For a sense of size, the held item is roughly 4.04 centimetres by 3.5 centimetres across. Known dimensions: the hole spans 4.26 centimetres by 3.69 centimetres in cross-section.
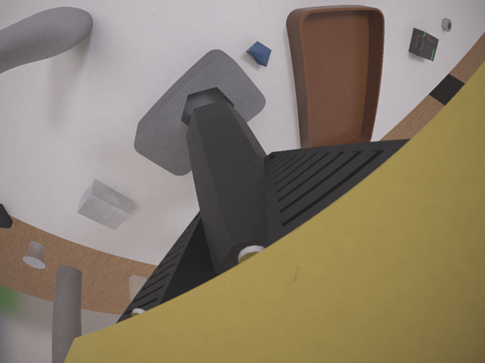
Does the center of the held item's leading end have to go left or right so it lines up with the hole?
left
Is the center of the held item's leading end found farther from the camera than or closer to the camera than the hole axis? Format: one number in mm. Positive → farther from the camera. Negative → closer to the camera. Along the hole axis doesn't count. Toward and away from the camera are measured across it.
-0.4
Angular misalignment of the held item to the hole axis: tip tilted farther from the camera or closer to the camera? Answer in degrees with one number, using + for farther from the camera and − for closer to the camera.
0
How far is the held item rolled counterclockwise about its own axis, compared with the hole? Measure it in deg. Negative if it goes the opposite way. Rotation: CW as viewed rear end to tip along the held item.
1
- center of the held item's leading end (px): (215, 126)
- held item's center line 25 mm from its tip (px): (223, 148)
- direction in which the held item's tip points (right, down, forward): [-0.29, -0.68, 0.67]
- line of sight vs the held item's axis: 32 degrees
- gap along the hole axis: 24.2 mm
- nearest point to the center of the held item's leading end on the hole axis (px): (213, 127)
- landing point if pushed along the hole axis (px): (208, 111)
